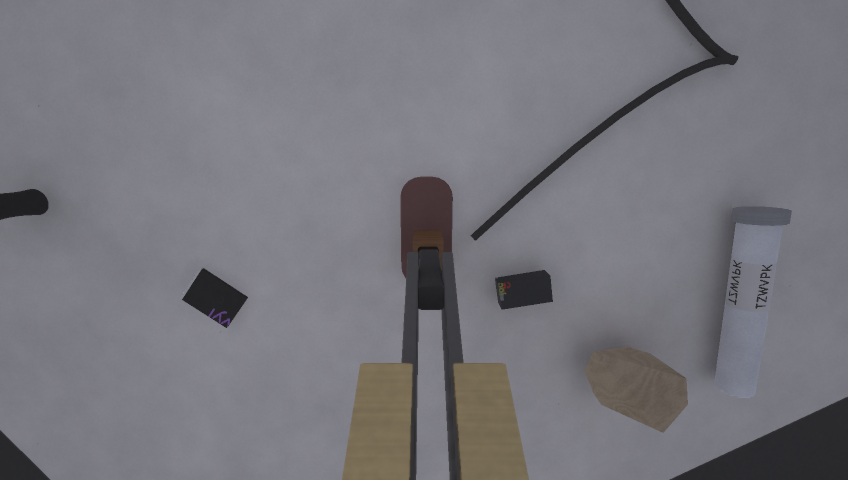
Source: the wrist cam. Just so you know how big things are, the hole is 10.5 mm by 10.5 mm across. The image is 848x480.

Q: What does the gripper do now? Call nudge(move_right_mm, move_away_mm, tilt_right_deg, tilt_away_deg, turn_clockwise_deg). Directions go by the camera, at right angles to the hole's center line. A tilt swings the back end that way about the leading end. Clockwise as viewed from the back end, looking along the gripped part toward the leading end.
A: nudge(-0.4, -0.2, 0, 0, 0)
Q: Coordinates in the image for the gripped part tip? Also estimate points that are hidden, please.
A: (428, 258)
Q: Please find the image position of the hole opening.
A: (428, 256)
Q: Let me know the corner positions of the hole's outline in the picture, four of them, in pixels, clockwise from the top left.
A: (417, 246), (438, 246), (438, 266), (417, 266)
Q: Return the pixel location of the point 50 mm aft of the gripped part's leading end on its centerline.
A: (430, 296)
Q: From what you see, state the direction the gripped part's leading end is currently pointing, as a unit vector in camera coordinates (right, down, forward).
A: [0.00, -0.22, 0.98]
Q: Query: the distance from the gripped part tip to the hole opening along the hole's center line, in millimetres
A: 2.0 mm
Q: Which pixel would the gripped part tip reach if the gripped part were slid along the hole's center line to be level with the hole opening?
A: (428, 257)
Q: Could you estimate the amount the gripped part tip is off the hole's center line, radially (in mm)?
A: 0.4 mm
